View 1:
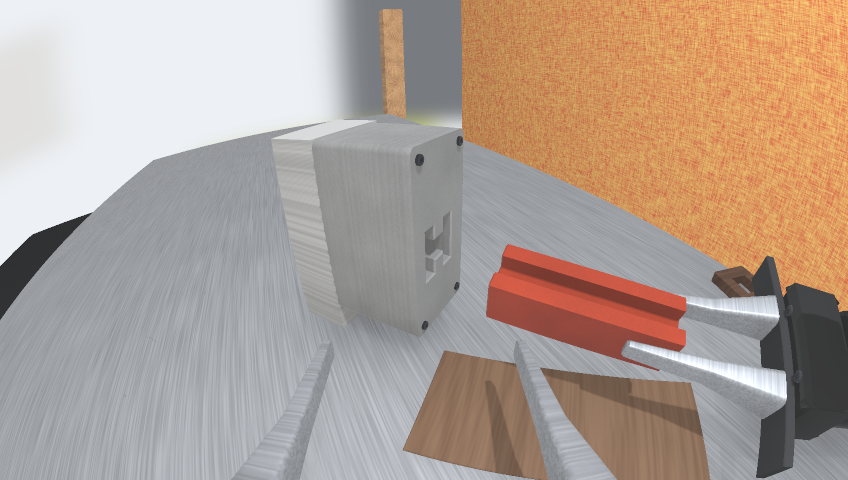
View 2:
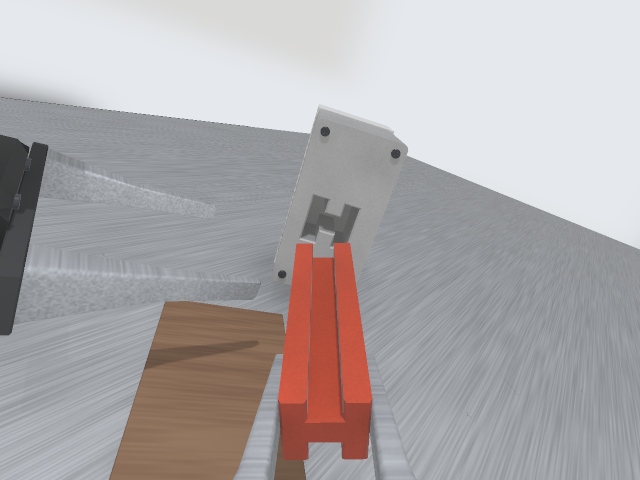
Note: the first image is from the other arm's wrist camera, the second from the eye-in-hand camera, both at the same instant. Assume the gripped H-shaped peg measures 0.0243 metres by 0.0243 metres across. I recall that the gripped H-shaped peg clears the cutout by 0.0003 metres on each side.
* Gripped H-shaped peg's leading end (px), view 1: (496, 280)
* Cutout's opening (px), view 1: (439, 245)
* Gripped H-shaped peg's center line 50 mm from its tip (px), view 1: (602, 314)
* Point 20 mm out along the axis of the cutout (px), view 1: (480, 256)
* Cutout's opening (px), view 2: (329, 224)
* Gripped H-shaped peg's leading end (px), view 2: (323, 265)
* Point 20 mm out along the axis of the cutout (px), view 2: (330, 238)
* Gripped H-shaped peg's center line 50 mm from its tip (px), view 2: (324, 339)
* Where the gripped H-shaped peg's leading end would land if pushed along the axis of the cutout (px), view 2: (323, 241)
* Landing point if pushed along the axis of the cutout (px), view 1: (439, 265)

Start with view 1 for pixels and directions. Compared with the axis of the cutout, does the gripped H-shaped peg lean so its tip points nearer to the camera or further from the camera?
Nearer

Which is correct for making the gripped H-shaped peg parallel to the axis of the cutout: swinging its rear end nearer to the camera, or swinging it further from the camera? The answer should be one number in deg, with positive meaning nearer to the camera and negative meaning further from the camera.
4

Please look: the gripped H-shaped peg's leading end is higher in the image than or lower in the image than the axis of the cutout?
Lower

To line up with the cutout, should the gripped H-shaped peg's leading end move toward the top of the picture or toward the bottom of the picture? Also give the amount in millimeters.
Up, 8.7 mm

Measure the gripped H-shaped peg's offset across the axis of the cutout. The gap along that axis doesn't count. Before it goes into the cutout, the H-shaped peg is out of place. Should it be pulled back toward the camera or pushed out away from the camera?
Pulled back

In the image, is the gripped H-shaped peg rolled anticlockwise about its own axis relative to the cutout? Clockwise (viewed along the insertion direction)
Yes

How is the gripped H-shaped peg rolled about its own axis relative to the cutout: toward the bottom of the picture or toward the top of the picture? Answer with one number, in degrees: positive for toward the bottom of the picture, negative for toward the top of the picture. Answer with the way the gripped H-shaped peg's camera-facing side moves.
17

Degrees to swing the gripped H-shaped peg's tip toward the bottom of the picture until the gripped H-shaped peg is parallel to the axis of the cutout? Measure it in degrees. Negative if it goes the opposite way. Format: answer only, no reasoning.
3

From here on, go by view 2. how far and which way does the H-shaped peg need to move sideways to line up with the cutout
3.4 mm right

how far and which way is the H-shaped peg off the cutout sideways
3.4 mm left
